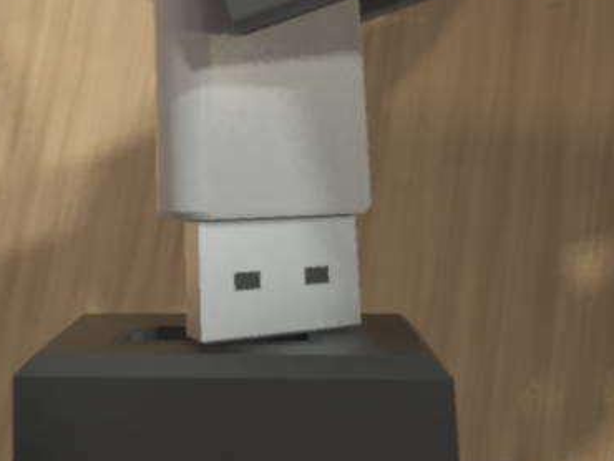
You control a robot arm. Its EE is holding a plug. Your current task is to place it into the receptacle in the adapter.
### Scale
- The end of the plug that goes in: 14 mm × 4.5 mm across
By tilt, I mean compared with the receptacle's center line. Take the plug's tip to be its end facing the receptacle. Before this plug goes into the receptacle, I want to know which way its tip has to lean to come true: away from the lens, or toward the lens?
Away from the lens
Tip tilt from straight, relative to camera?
2° toward the camera.
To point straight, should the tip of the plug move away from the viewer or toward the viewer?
away
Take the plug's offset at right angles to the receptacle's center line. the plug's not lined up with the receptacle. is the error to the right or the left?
to the right
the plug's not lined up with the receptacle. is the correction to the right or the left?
to the left
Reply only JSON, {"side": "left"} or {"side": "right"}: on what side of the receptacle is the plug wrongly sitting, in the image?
{"side": "right"}
